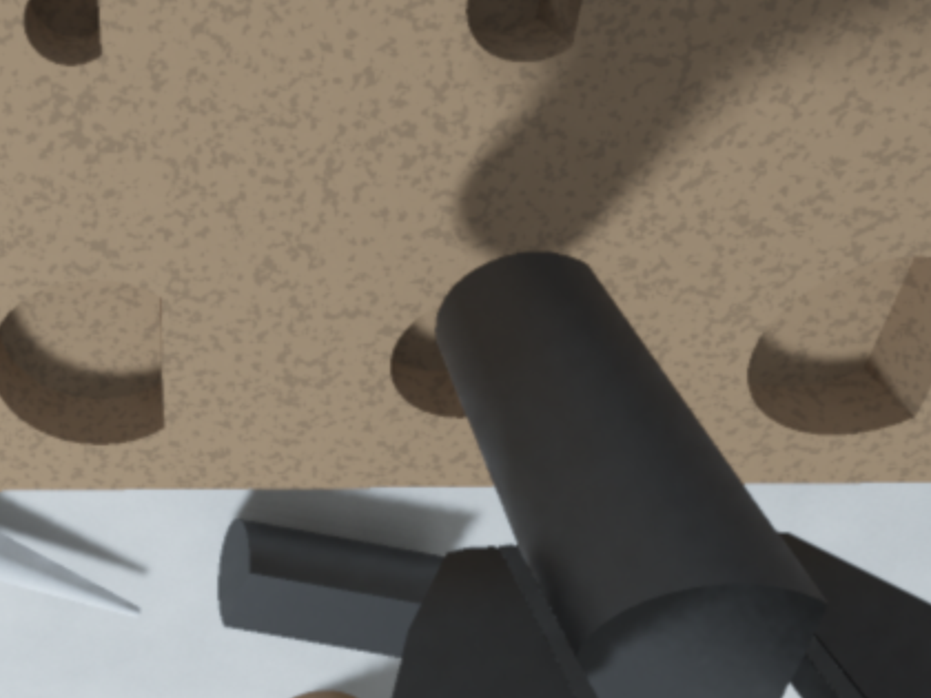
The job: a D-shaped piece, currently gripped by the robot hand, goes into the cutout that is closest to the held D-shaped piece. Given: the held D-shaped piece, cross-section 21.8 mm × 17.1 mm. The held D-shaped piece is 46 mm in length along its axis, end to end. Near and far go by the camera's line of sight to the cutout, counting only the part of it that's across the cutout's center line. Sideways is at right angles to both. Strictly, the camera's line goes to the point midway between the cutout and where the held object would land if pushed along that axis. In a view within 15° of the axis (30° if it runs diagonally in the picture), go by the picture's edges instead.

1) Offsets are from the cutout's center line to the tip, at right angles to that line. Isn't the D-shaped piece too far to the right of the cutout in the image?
Yes
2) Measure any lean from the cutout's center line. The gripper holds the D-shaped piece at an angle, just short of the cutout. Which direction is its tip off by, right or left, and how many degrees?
Right, 3 degrees
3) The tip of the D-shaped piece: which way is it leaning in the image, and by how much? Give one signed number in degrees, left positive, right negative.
-3°
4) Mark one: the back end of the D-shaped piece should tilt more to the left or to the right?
right
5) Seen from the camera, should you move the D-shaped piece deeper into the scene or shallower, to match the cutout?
Deeper
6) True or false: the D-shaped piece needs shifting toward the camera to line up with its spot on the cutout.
False
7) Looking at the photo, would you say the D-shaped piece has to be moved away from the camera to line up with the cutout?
Yes
